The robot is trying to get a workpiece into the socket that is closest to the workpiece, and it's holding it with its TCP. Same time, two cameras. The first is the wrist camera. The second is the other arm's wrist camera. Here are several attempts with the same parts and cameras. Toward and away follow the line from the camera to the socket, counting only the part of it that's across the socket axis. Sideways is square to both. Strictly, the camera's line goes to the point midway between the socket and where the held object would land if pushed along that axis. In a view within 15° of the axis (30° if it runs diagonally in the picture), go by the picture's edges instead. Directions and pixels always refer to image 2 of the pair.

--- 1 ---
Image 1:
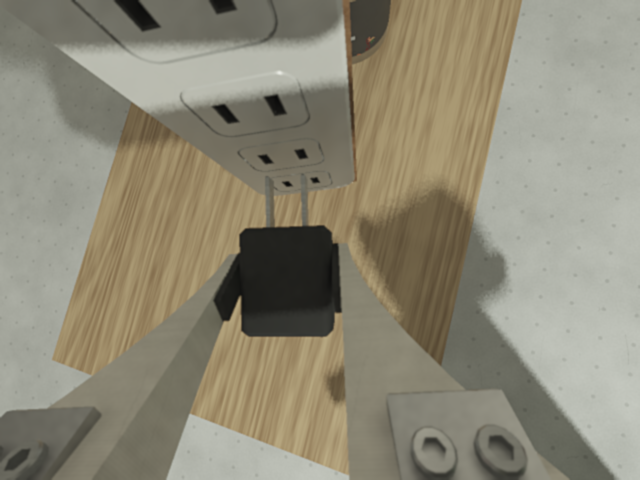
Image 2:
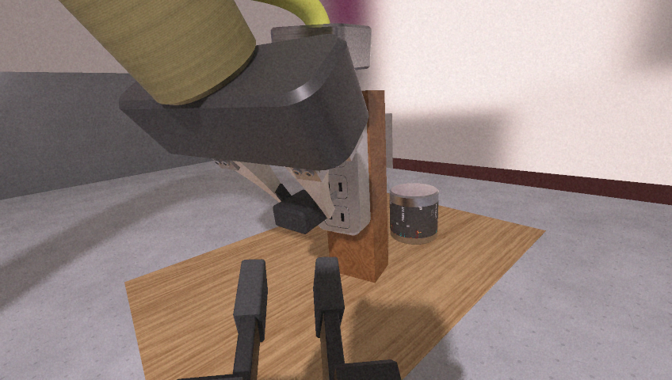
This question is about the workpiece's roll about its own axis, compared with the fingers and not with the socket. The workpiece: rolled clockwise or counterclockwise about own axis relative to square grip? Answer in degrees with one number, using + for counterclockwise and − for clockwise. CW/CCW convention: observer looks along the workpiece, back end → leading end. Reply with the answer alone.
0
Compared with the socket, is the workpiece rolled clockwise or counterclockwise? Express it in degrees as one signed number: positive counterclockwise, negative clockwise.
-3
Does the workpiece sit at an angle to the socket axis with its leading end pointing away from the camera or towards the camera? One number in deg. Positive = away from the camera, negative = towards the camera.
-6
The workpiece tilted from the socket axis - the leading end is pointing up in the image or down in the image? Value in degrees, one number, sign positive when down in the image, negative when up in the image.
-2
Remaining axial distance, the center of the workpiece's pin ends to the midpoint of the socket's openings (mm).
6 mm

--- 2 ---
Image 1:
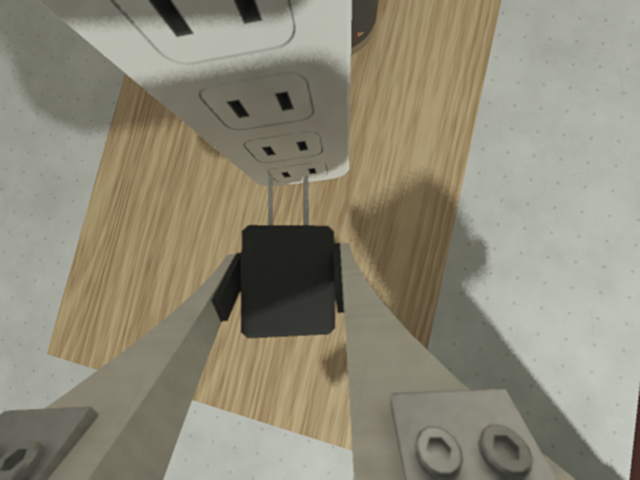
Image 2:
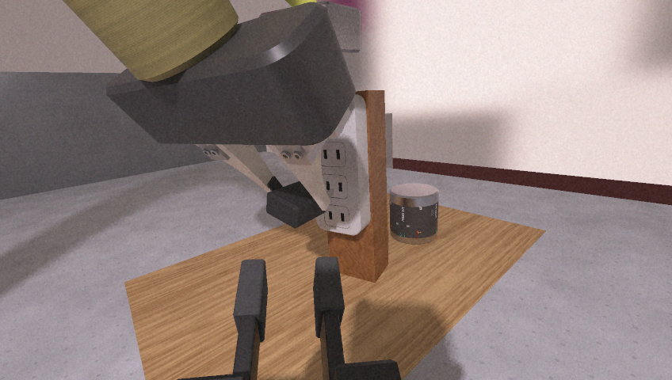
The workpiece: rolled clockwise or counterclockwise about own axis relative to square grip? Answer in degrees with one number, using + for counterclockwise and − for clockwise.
-14
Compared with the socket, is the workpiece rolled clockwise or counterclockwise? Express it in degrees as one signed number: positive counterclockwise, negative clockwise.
-14
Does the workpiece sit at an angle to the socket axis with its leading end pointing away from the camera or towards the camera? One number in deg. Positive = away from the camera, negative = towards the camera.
-5
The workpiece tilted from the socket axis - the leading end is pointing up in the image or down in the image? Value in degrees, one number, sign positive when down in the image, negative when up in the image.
3
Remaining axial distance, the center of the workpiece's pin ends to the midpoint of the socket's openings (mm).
11 mm

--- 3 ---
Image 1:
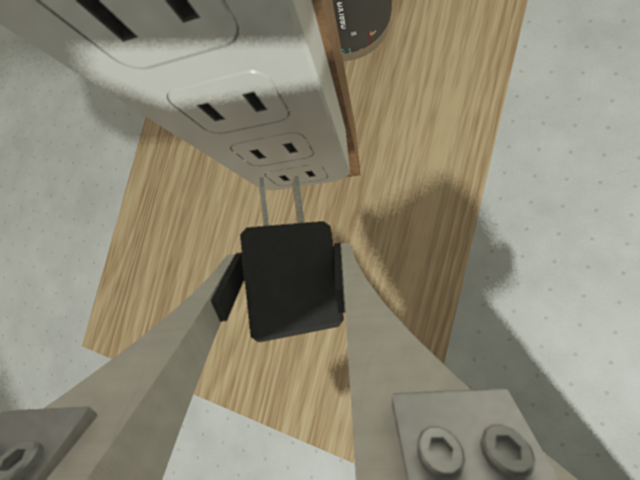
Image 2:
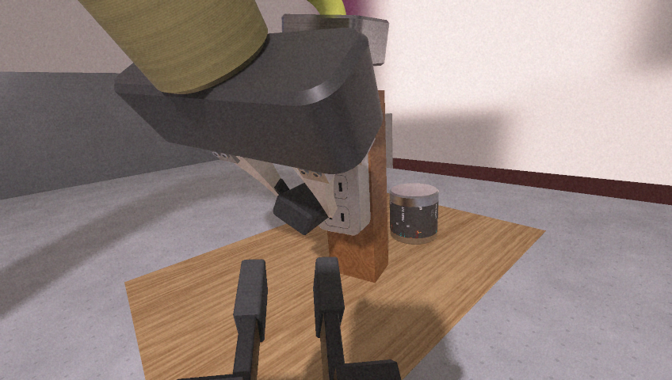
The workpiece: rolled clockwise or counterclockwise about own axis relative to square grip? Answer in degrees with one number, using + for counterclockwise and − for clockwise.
-21
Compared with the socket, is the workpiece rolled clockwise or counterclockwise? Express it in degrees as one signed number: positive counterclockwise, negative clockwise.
-28
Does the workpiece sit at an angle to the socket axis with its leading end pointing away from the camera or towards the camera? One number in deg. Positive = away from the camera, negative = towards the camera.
3
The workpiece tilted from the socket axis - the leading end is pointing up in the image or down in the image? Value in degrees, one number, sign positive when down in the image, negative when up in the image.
-1
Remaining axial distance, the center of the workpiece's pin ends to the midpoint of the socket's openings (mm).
10 mm

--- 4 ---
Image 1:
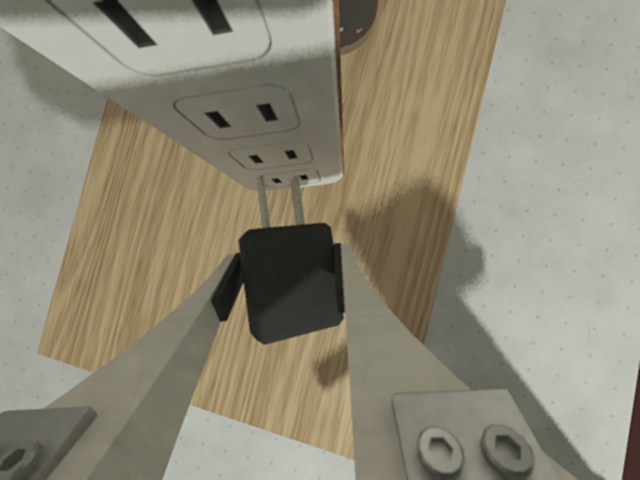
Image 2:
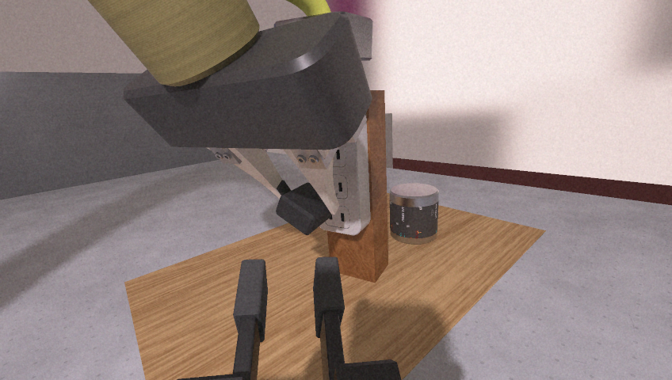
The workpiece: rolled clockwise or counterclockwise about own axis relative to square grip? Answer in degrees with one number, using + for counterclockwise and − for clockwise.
-29
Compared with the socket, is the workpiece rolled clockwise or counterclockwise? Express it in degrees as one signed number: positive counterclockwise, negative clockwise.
-29
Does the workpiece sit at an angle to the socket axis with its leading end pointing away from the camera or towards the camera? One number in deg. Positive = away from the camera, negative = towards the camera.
2
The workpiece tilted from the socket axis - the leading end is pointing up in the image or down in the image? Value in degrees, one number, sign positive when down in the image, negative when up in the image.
-2
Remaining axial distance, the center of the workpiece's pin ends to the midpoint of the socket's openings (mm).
7 mm

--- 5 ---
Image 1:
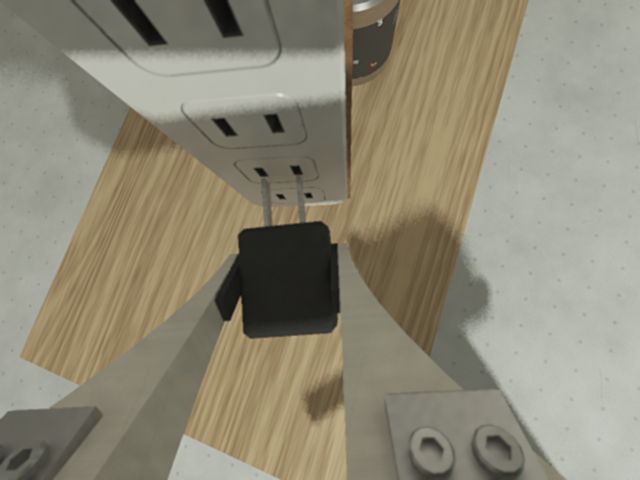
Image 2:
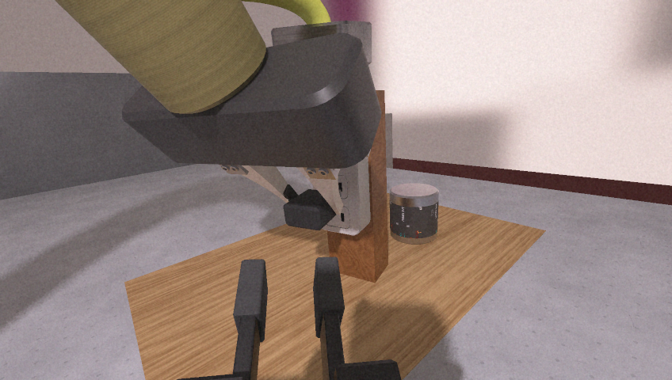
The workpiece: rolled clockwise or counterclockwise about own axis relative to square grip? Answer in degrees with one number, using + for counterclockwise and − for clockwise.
-1
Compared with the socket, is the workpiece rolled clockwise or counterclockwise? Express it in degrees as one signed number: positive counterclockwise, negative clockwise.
-1
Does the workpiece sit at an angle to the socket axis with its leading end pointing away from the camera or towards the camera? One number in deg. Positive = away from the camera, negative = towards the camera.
2
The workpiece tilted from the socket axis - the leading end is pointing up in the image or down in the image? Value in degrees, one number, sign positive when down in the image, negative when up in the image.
-4
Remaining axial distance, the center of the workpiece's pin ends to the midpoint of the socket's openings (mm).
1 mm

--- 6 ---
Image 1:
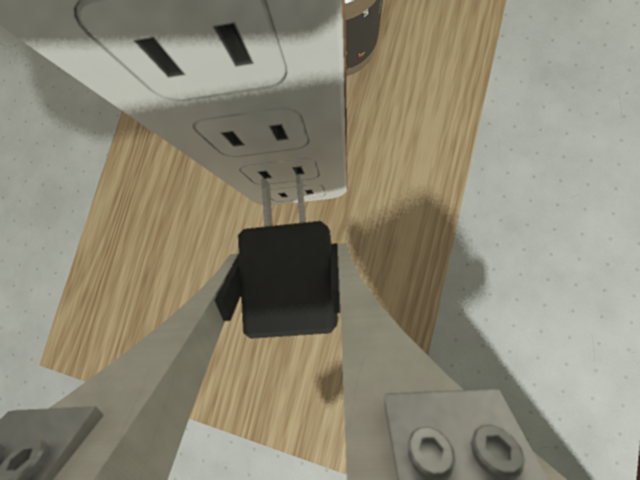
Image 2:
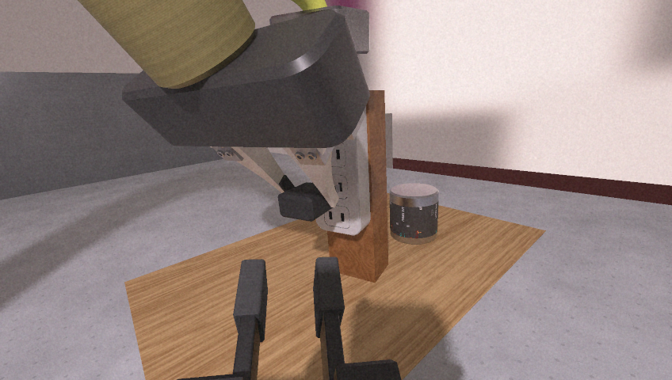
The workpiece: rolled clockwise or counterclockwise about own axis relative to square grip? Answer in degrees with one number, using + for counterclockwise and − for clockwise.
0
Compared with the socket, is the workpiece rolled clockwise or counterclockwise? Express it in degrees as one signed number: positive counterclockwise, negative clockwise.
0
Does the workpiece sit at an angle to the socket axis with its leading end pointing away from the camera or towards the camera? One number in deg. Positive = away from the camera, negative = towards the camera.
0
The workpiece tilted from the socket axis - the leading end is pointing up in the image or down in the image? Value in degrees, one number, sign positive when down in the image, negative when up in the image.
0
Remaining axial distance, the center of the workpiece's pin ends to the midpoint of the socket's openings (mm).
2 mm
